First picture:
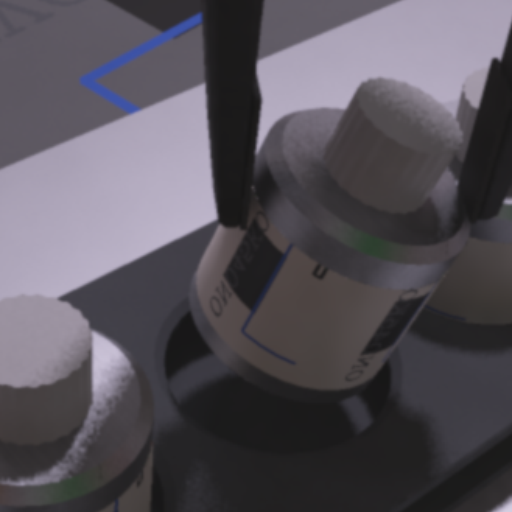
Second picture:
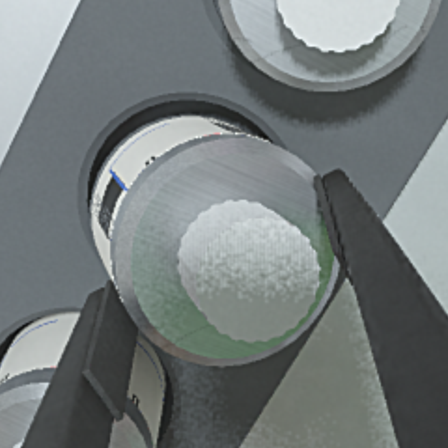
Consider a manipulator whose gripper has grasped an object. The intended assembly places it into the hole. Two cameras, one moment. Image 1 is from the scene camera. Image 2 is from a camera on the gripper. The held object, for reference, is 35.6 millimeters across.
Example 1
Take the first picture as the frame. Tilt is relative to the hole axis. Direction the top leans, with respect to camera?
Away from the camera.
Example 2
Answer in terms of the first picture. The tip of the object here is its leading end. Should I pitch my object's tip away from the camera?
Yes.
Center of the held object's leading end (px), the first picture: [280, 330]
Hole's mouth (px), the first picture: [278, 358]
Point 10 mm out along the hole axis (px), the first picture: [284, 318]
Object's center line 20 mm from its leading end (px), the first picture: [329, 249]
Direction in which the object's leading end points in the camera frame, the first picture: [-0.37, 0.69, 0.62]
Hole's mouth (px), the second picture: [188, 202]
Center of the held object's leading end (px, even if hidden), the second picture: [183, 207]
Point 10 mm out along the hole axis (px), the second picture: [185, 220]
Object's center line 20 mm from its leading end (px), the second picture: [208, 231]
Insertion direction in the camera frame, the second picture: [0.03, -0.30, 0.95]
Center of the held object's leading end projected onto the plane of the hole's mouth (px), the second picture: [185, 197]
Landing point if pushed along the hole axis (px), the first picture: [277, 353]
